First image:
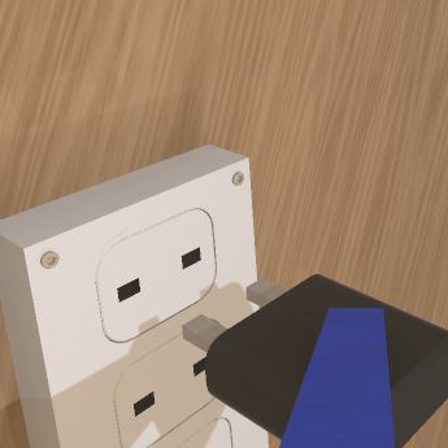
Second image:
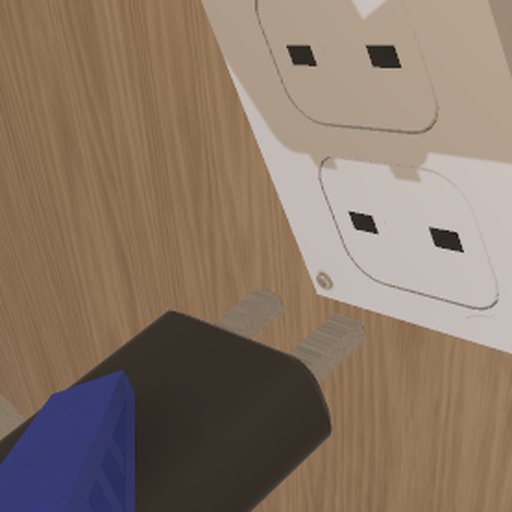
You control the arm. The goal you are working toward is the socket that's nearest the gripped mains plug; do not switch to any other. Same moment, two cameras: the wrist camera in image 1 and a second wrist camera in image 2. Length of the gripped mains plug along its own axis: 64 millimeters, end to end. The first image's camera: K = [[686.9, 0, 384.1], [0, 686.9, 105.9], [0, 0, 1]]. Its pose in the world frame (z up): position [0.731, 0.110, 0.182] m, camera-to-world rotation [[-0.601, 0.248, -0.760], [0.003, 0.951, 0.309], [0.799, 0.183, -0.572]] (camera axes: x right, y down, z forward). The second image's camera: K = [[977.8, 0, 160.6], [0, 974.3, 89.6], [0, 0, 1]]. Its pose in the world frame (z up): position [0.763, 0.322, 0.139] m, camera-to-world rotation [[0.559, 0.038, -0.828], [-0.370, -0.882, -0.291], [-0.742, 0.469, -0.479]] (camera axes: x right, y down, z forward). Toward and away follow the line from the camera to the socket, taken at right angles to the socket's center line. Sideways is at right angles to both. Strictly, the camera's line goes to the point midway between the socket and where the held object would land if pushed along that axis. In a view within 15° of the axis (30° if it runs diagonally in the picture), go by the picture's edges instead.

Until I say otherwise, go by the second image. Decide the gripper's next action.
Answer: It's lined up and straight, so slide it straight in.
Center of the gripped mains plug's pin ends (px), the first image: [223, 305]
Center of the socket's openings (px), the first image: [161, 273]
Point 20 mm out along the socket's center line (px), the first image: [204, 296]
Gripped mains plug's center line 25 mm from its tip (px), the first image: [288, 340]
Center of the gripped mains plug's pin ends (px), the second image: [310, 310]
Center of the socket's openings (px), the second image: [402, 230]
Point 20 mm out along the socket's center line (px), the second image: [338, 286]
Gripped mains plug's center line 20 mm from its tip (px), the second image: [236, 373]
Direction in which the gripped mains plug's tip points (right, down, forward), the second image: [0.74, -0.47, 0.48]
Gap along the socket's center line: 28 mm
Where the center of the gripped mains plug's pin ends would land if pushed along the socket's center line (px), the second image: [402, 231]
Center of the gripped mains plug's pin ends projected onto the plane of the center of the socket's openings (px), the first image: [161, 273]
